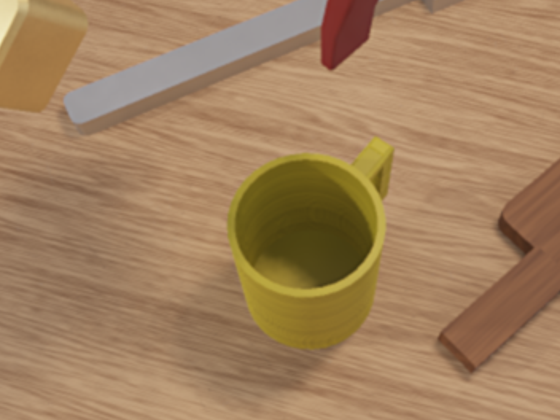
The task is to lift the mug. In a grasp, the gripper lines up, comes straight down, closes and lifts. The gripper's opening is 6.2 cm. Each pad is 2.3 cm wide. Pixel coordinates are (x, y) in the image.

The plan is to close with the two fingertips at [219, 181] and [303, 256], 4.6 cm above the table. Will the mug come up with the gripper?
Yes
